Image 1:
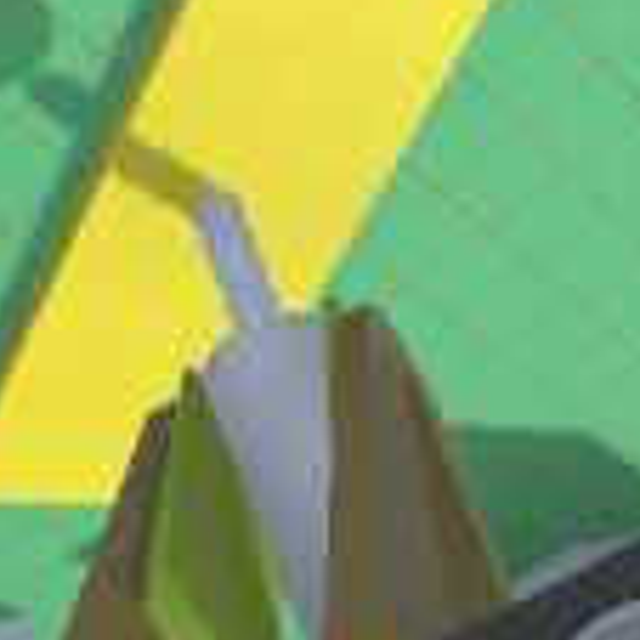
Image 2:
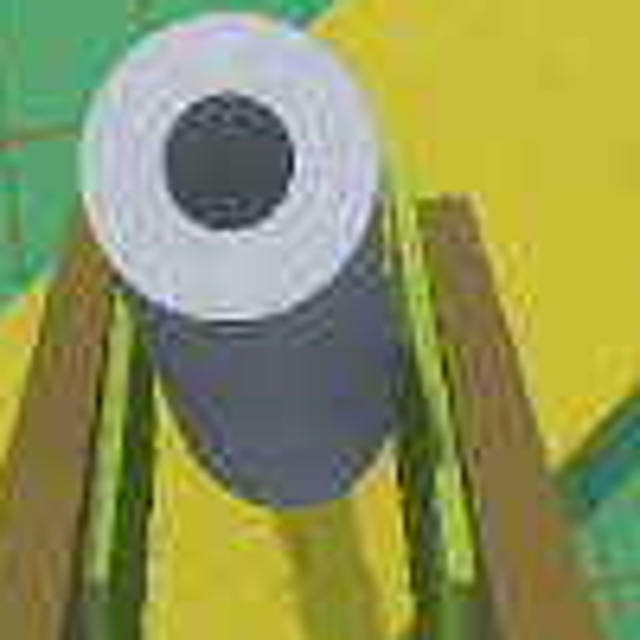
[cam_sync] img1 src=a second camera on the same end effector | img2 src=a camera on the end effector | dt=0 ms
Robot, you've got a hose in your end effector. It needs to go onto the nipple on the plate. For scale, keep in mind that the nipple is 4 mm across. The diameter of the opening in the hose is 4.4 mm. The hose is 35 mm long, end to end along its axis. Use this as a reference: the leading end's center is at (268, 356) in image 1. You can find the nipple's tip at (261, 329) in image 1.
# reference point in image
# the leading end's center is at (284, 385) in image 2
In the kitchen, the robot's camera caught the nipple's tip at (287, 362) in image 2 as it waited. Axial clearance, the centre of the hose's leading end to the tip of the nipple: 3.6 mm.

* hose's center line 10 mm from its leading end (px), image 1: (316, 466)
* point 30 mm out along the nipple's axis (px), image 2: (276, 179)
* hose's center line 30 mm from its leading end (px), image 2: (238, 201)
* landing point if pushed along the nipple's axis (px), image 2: (285, 402)
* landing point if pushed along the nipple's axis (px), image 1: (253, 318)
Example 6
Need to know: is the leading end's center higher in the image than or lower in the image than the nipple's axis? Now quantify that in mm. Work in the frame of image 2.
lower, 1.7 mm
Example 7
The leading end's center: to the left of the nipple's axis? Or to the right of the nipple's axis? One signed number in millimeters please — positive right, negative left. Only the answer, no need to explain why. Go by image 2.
-0.1
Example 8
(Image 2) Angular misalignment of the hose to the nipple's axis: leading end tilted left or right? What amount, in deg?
right, 2.3 deg
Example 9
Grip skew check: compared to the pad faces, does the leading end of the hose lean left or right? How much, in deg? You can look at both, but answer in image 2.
right, 3.0 deg
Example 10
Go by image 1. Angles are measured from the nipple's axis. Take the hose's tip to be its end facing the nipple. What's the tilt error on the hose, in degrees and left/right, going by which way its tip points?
2.2° left
